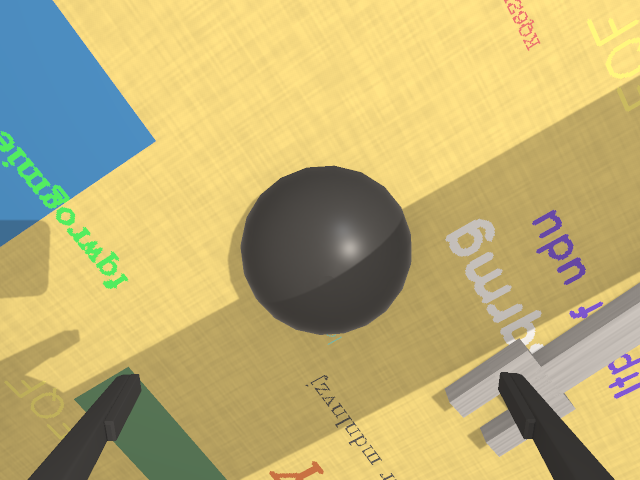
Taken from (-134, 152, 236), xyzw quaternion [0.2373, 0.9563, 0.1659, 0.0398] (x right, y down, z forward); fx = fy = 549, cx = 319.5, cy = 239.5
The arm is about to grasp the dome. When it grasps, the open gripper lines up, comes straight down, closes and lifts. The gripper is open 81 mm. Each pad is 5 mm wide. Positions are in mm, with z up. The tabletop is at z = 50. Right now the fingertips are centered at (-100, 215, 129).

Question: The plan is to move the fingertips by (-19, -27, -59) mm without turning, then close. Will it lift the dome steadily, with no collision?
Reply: No.
